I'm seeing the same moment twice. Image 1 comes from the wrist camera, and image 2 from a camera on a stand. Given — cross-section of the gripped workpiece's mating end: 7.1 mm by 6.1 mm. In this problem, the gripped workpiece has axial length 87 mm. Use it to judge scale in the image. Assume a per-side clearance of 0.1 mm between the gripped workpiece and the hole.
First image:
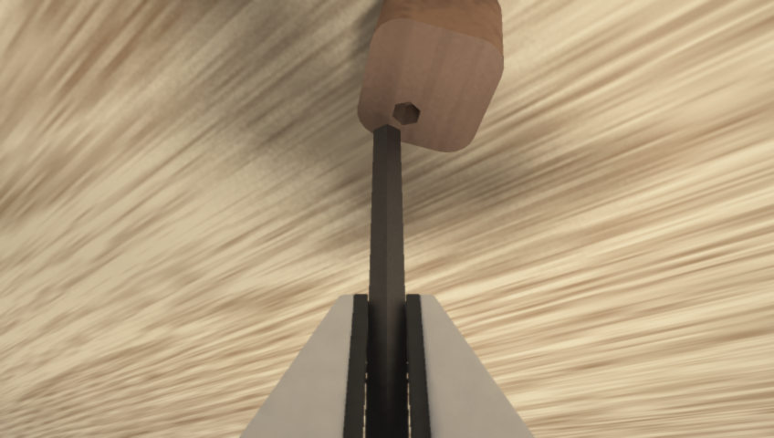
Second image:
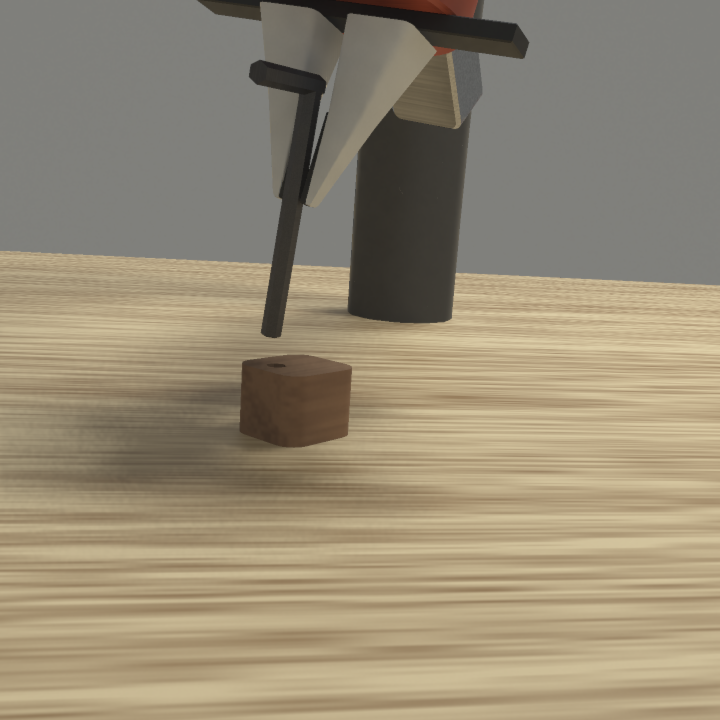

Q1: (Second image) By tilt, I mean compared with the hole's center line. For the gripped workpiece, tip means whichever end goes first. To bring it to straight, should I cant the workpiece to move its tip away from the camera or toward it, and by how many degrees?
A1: Tip toward the camera, 4°
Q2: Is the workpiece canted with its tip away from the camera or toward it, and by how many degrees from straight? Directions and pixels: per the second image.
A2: Tip away from the camera, 4°
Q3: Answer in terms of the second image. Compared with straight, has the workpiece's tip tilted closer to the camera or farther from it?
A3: Farther from the camera.
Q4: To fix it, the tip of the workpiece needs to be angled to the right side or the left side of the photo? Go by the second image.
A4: It needs to be angled to the right side.
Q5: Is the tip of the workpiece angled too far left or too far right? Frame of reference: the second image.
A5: Too far left
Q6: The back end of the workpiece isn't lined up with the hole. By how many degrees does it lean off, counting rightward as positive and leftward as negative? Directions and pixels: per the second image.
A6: +7°
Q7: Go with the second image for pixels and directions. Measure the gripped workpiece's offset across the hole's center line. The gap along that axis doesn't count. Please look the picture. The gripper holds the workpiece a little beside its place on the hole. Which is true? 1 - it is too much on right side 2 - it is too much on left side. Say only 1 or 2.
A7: 2
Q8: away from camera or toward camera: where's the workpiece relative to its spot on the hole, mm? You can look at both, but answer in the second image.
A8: away from camera, 3 mm
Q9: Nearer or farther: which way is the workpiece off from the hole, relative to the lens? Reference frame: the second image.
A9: Farther
